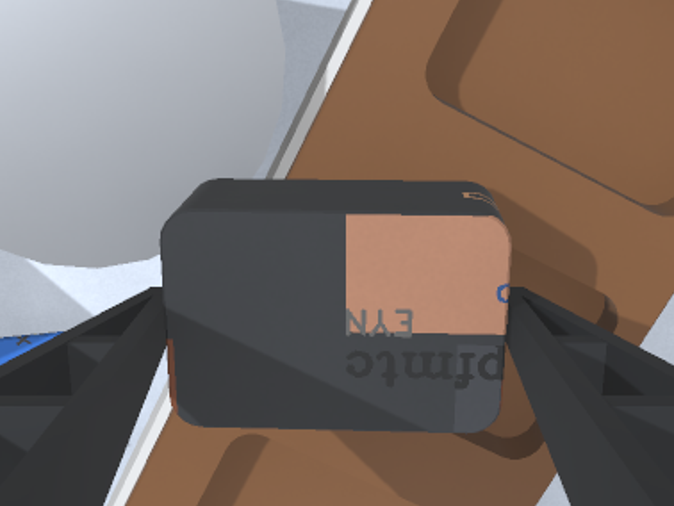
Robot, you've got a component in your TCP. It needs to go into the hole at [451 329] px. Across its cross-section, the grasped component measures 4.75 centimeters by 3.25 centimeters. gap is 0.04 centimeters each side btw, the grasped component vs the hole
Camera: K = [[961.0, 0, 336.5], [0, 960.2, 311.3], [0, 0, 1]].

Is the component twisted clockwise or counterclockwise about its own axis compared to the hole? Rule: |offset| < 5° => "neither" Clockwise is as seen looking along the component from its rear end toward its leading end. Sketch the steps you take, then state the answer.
Across its leading end, its midline runs from (193, 277) to (491, 282)
Matched to the hole, that would run from (206, 212) to (472, 345)
So it's rolled about 27° counterclockwise
Answer: Counterclockwise

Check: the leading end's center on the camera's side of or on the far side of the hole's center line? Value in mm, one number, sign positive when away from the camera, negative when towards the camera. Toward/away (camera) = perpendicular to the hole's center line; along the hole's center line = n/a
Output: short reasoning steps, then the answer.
Leading end at (341, 280), hole at (451, 329)
Gap along the axis ≈ 3.2 mm
Pushed straight in, it lands at (341, 274)
Its miss has a component of 73.0 px towards the camera
Scale that way ≈ 5.78 px/mm
Offset = 73.0 / 5.78 = 12.6 mm
Answer: -12.6

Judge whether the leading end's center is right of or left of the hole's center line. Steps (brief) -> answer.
Leading end at (341, 280), hole at (451, 329)
Gap along the axis ≈ 3.2 mm
Pushed straight in, it lands at (341, 274)
Its miss has a component of 99.3 px left
Scale that way ≈ 6.12 px/mm
Offset = 99.3 / 6.12 = 16.2 mm
Answer: Left

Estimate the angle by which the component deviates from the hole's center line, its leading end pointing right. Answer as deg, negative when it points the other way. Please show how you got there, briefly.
Leading end at (341, 280)
20 mm back along its center line: (334, 322)
If it were straight, that would be at (341, 322)
The difference has a component of 7.0 px left
At about 7.15 px/mm, that's 7.0 / 7.15 = 1.0 mm
Its rear end leans asin(1.0 / 20) = 3° that way, so its leading end points right
Answer: 3
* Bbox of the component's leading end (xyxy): [188, 177, 497, 377]
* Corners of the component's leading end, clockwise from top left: (188, 177), (497, 180), (486, 377), (198, 371)
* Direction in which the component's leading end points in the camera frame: [0.05, -0.33, 0.94]
